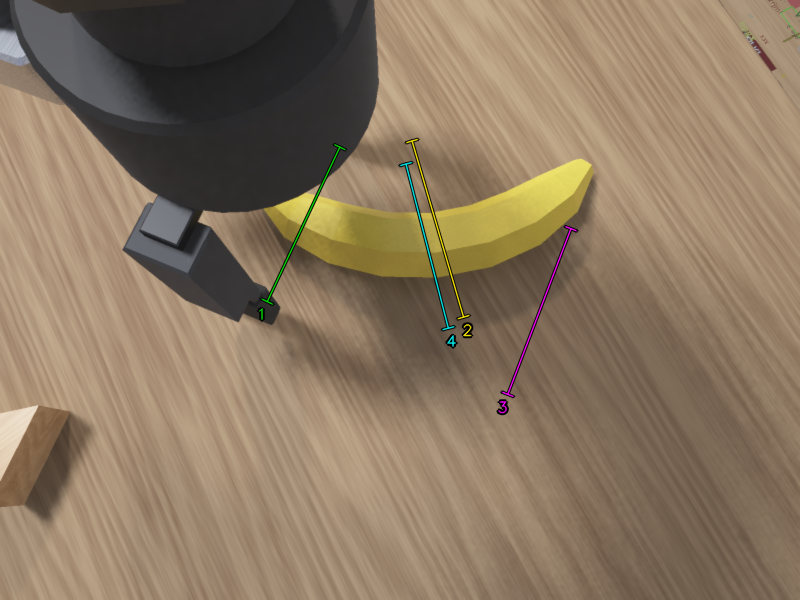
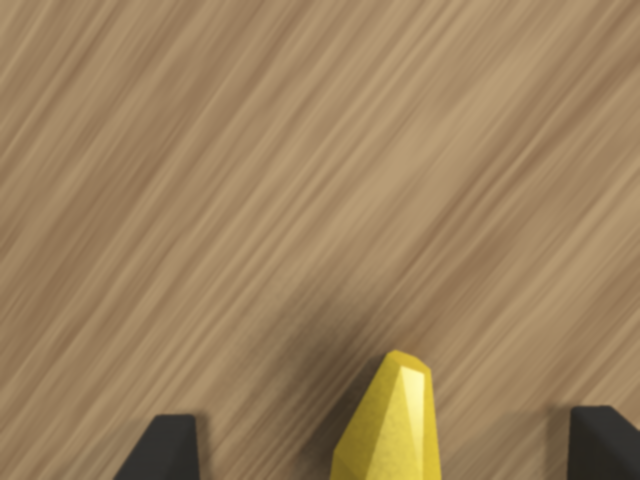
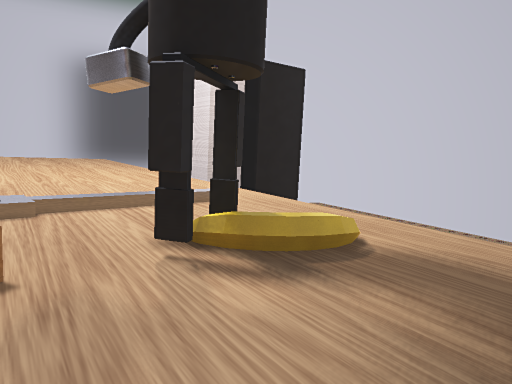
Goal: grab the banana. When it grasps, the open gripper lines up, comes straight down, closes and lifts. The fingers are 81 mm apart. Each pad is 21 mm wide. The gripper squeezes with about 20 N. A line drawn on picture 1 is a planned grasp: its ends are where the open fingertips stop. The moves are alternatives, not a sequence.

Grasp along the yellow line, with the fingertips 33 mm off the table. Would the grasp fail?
Yes

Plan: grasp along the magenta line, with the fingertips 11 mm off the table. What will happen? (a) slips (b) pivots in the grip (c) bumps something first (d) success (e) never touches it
c

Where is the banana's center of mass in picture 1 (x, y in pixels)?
(432, 228)
